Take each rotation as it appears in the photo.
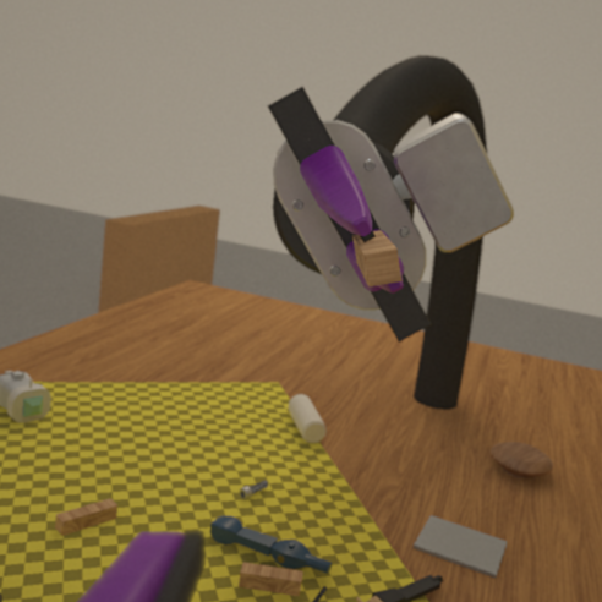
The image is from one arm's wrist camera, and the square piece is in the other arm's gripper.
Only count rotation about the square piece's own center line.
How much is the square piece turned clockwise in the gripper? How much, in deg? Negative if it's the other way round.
20

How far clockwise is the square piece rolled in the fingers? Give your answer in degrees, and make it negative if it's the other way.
20

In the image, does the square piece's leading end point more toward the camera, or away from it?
Toward
